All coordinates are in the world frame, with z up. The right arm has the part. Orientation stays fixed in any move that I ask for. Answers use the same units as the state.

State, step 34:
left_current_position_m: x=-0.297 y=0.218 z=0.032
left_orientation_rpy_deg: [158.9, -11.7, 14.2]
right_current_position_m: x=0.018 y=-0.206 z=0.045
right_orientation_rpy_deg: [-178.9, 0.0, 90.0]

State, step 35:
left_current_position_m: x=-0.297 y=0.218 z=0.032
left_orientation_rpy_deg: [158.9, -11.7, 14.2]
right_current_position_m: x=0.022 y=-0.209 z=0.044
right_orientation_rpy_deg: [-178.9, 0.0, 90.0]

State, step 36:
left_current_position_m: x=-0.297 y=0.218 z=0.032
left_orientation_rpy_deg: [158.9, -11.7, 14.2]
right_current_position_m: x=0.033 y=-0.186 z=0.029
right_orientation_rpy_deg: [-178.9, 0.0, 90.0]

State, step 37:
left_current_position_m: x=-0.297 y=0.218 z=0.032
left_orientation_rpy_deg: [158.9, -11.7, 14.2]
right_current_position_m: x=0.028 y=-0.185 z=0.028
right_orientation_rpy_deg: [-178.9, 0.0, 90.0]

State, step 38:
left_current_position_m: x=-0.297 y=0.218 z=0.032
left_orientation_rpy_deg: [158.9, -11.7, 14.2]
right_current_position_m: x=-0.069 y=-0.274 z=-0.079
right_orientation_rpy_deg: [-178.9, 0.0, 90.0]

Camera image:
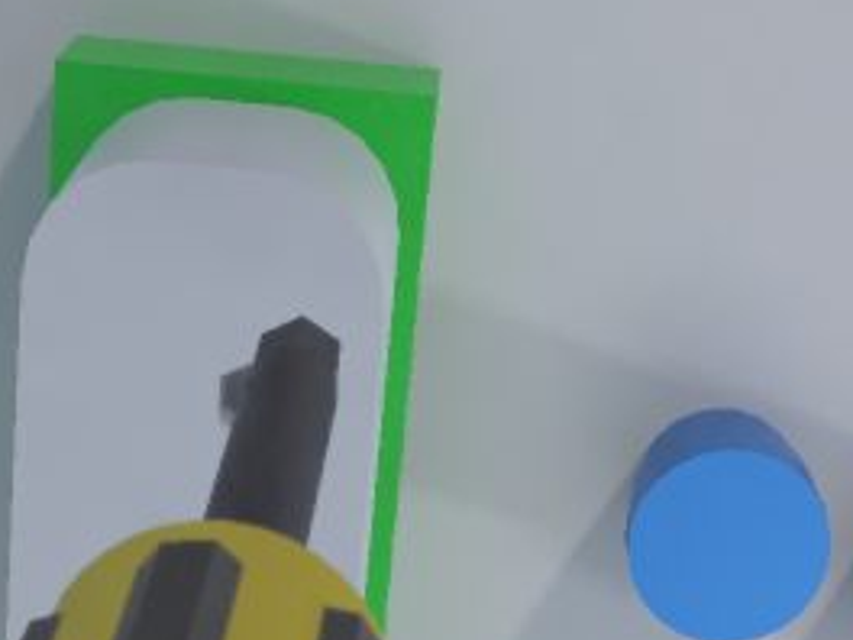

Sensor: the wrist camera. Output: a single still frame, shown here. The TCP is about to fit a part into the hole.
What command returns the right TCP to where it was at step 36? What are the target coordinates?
x=0.033 y=-0.186 z=0.029
